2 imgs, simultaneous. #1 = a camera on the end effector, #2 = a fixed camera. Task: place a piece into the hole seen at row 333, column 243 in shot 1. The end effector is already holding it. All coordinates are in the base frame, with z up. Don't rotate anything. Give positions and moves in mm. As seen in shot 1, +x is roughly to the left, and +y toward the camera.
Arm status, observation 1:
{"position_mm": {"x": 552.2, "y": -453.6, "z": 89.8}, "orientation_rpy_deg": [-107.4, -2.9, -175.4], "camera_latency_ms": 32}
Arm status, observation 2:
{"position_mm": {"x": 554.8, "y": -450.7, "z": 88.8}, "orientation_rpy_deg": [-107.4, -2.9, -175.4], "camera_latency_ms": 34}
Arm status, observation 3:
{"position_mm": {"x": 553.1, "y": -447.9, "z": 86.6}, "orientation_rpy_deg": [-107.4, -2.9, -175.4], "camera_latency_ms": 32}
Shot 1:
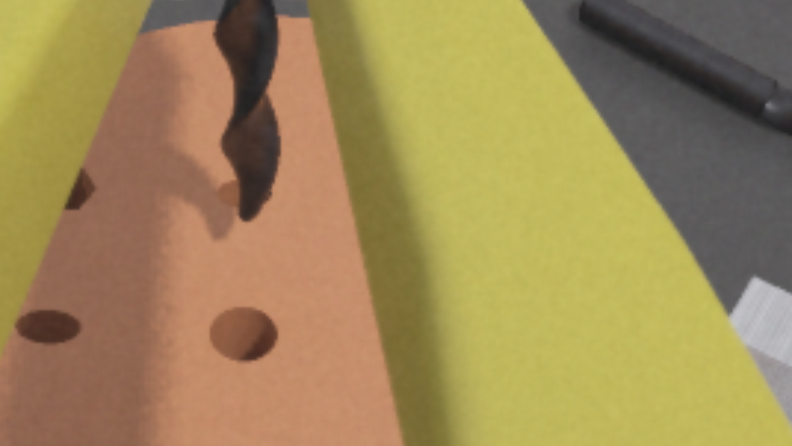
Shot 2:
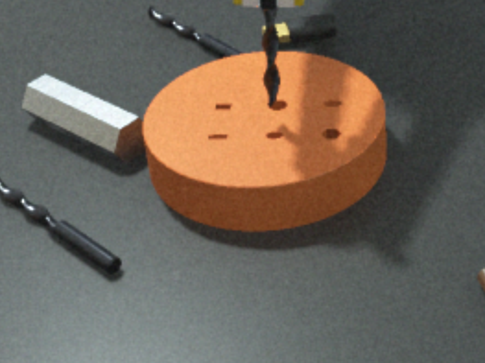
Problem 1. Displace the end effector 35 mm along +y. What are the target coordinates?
{"x": 553.1, "y": -412.9, "z": 86.6}
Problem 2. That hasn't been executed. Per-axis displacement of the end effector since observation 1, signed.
{"x": 0.9, "y": 5.7, "z": -3.2}
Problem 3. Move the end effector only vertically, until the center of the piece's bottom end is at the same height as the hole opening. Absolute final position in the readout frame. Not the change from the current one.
{"x": 553.1, "y": -447.9, "z": 76.2}
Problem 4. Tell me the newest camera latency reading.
32 ms
